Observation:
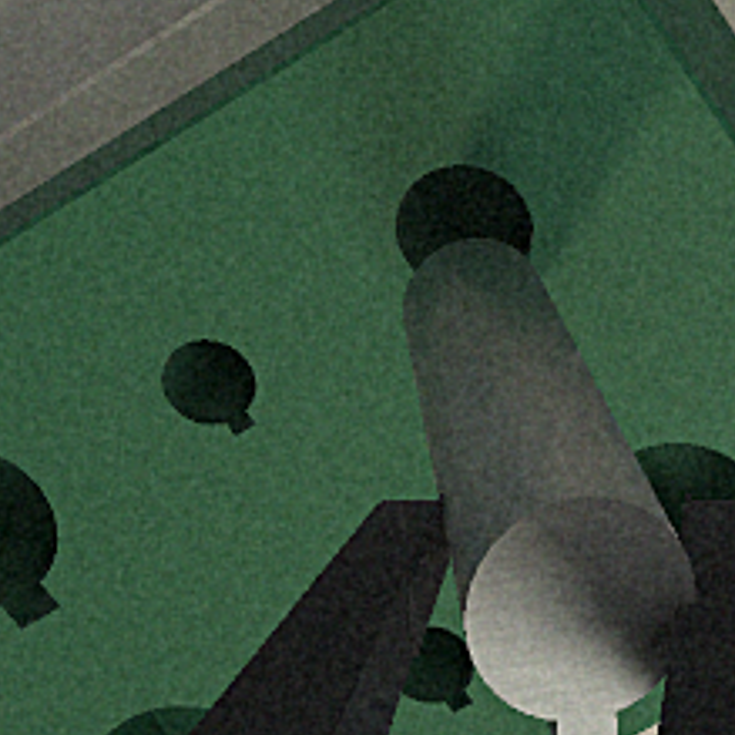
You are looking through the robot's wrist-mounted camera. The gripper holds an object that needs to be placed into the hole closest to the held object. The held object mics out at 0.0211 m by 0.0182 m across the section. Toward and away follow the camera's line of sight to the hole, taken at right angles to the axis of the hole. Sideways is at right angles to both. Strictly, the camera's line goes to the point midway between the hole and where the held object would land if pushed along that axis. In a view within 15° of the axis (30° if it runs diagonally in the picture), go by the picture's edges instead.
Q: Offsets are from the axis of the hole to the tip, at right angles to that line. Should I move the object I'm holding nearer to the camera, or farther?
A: I should move it nearer.
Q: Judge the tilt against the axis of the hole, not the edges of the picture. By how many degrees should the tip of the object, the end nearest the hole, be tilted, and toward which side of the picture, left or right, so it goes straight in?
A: 10° to the right
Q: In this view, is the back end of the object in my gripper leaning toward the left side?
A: No
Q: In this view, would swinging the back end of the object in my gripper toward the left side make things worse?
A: No
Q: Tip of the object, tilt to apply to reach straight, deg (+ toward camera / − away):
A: 16°
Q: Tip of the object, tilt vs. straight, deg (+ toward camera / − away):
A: -16°
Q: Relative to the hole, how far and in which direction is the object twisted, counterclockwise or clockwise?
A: It's twisted 32° clockwise.
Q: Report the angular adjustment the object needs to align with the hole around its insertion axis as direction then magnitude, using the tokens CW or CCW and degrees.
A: CCW 32
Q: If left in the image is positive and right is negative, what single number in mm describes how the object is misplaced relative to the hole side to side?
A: -5 mm
